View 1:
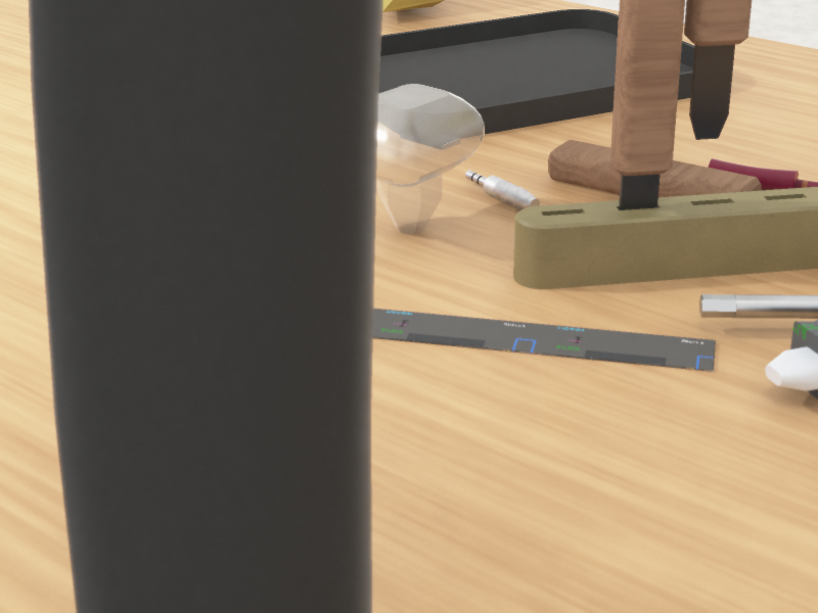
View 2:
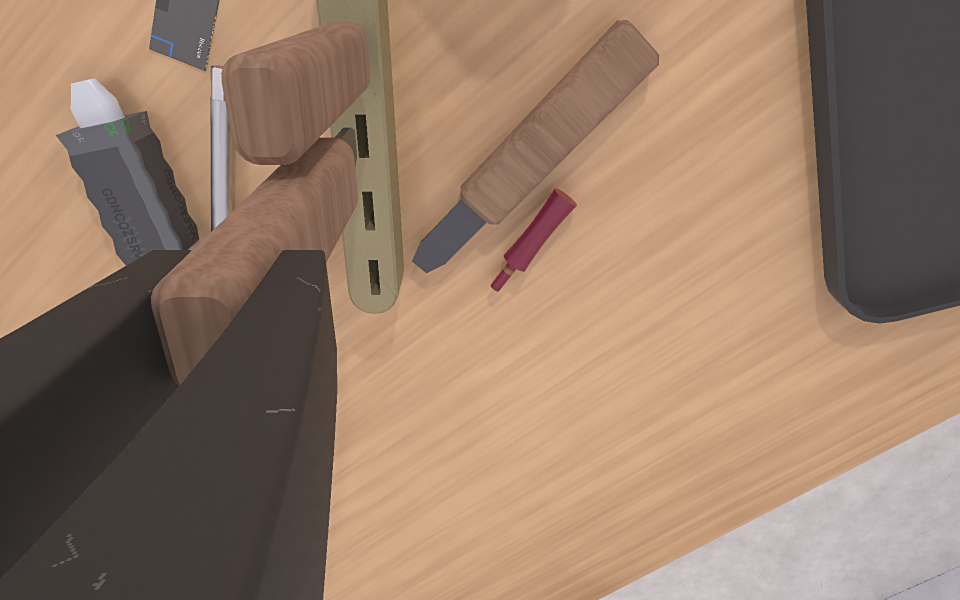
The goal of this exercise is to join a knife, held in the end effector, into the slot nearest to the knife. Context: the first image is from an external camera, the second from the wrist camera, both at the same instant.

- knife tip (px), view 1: (706, 138)
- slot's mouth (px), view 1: (712, 202)
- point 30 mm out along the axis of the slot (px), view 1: (720, 114)
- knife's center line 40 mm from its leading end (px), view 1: (717, 15)
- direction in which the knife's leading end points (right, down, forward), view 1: [0.01, 0.90, 0.44]
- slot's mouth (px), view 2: (362, 136)
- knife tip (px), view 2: (354, 143)
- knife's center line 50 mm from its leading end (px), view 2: (313, 198)
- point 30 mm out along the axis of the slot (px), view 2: (344, 161)
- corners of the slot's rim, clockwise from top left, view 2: (354, 114), (365, 114), (369, 158), (358, 158)
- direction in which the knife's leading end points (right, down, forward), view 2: [0.00, -0.46, 0.89]
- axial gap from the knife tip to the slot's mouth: 21 mm
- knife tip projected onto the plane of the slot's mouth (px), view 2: (366, 126)
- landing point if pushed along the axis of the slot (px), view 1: (701, 200)
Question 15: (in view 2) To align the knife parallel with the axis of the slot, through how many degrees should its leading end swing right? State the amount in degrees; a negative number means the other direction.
0
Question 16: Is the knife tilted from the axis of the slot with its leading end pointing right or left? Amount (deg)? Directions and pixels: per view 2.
0 degrees
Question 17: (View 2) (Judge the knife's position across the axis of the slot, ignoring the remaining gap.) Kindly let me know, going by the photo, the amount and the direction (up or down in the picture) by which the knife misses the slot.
Up, 3 mm
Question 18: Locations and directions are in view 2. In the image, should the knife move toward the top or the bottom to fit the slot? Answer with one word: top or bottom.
bottom
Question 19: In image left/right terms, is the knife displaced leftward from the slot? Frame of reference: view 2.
No
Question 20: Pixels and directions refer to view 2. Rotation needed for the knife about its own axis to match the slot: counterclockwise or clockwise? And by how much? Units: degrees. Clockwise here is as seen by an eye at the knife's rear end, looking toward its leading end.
0 degrees
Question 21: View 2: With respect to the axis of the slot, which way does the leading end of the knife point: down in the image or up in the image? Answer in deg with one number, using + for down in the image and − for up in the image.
0
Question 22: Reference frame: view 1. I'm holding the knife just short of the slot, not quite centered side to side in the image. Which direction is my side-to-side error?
Leftward.
